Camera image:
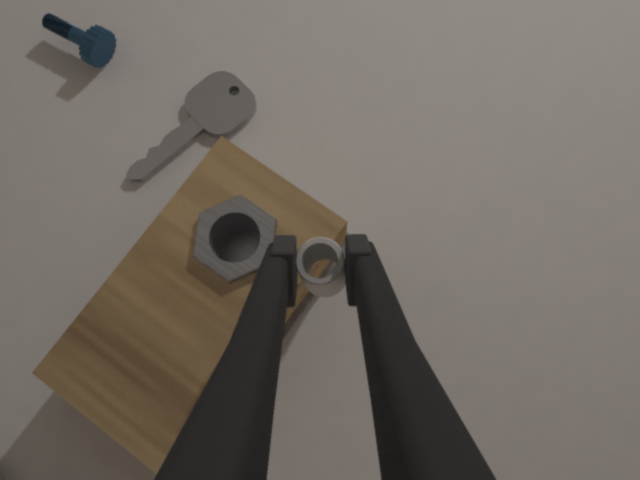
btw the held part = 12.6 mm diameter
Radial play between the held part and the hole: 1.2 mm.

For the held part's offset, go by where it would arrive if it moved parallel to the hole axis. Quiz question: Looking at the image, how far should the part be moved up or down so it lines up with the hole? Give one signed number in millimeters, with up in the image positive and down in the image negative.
+12 mm

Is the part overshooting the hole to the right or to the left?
right

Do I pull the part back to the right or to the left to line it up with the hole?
left

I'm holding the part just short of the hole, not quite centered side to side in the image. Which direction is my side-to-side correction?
Leftward.

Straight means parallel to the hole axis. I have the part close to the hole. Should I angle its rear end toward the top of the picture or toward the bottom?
Bottom

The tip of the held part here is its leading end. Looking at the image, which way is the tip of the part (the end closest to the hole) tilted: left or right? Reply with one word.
right

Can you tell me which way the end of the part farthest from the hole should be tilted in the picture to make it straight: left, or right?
Right

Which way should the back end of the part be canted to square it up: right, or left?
It should be canted right.
